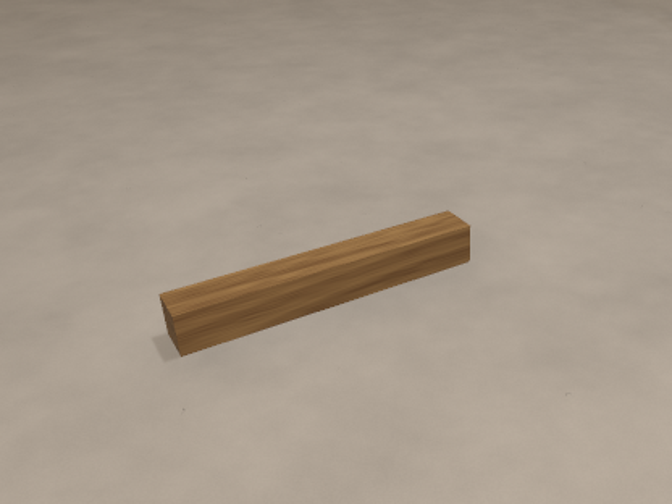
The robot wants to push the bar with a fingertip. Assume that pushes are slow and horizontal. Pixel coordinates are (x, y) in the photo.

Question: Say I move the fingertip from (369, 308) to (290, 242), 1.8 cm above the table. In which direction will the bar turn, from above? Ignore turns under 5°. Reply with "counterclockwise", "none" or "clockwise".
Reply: clockwise
